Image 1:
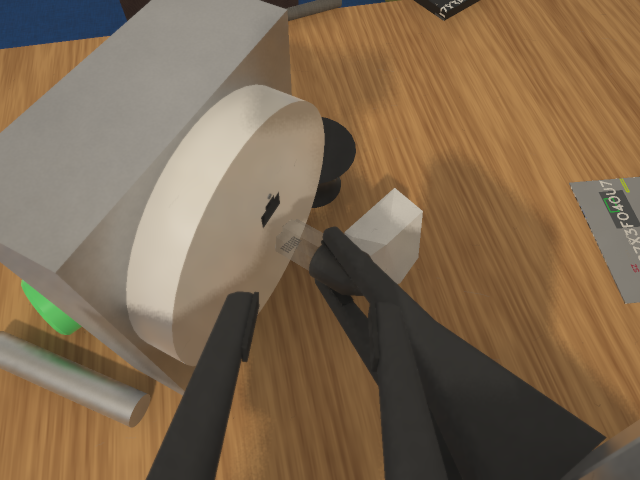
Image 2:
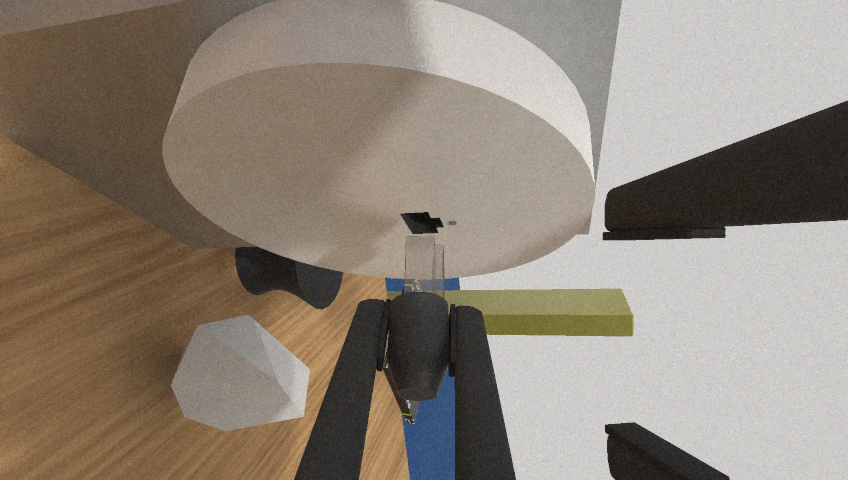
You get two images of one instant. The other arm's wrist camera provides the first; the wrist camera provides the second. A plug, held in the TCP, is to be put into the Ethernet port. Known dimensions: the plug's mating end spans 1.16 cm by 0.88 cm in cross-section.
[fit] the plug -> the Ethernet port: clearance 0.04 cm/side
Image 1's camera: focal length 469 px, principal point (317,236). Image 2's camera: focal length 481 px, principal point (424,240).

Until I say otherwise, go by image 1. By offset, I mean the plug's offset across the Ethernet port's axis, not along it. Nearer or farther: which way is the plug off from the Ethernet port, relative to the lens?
Nearer

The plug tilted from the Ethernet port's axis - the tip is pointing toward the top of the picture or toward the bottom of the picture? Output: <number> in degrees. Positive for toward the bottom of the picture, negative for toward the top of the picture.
-5

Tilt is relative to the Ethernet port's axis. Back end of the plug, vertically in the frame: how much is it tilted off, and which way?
5°, down

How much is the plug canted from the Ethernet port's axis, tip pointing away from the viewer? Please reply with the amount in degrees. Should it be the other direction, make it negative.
9

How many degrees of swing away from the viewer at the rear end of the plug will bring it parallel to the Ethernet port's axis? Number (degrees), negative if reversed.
9

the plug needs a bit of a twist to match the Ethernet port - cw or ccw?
ccw

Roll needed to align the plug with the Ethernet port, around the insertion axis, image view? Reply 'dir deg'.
ccw 16

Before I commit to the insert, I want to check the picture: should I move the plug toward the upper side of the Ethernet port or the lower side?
Move it toward the upper side in the picture.
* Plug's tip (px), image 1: (286,234)
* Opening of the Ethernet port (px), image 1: (270,210)
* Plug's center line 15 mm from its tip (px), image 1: (322,255)
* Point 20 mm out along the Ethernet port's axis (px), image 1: (320,232)
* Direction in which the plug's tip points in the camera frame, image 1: [-0.81, -0.45, 0.37]
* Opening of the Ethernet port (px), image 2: (419,223)
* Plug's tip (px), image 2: (419,249)
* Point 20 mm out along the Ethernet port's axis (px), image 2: (413,297)
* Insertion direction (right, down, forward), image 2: [0.07, -0.91, 0.40]
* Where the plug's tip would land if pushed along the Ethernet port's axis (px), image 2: (423,209)
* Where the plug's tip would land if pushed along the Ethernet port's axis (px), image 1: (259,222)
